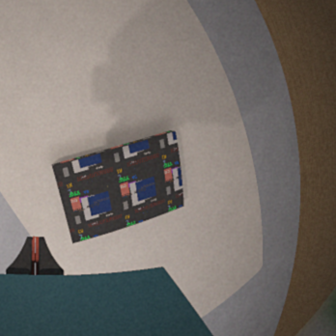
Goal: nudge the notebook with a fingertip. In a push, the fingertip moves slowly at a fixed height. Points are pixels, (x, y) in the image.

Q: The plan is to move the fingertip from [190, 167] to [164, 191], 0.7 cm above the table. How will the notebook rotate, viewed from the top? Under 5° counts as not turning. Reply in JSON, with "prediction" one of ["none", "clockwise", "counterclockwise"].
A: {"prediction": "clockwise"}
